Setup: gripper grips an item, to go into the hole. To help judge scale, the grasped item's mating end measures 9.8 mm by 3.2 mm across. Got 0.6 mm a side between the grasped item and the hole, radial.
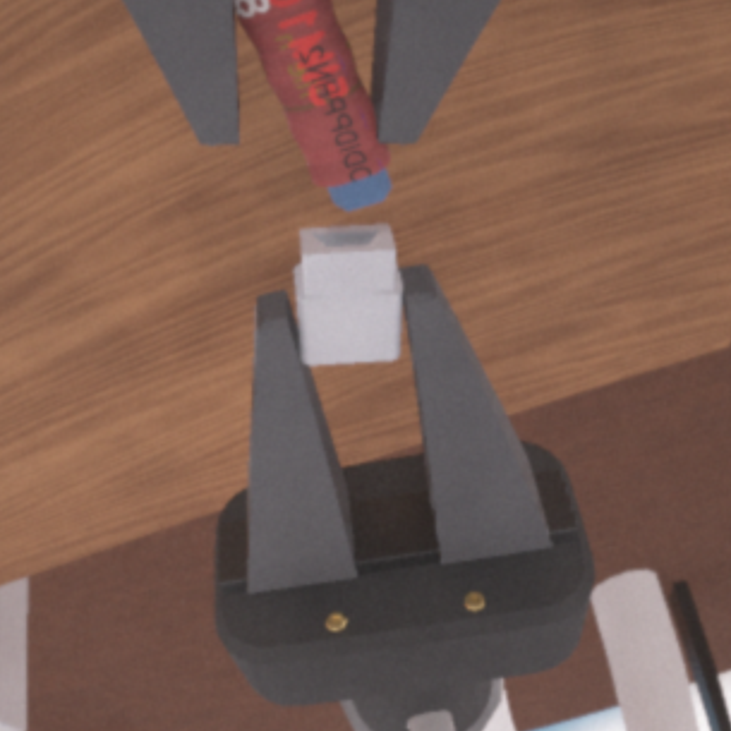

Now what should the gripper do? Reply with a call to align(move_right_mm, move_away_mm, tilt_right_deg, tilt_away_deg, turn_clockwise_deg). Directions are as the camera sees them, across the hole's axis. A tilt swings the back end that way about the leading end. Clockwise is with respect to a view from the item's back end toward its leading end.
align(-3.0, 2.2, 17, 2, 0)
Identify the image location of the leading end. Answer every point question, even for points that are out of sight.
(364, 201)
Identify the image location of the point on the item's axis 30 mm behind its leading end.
(298, 38)
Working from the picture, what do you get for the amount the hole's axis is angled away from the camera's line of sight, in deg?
56°
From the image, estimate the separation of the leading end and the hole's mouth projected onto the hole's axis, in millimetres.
9 mm
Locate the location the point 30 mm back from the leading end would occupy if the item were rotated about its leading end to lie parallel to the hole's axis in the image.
(360, 26)
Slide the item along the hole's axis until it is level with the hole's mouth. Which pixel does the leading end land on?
(365, 245)
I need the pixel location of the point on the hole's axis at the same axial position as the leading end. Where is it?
(345, 194)
